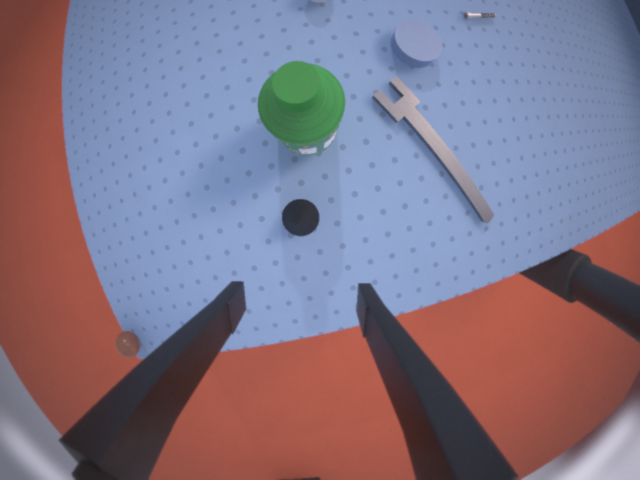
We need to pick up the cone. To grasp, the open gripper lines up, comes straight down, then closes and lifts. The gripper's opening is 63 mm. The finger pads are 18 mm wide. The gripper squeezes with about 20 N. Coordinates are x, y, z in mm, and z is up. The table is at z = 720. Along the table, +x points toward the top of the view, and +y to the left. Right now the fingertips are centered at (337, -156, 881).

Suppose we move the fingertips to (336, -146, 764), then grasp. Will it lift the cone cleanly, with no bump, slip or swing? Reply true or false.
false
